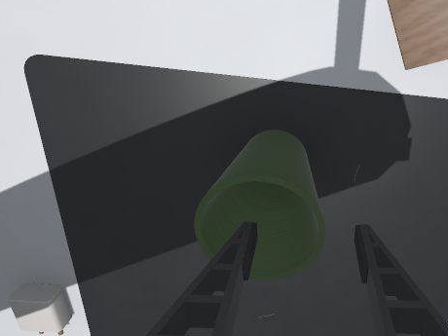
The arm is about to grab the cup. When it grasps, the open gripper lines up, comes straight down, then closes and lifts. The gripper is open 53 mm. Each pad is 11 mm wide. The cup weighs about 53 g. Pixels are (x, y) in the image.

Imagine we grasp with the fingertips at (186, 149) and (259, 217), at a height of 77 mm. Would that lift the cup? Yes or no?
Yes
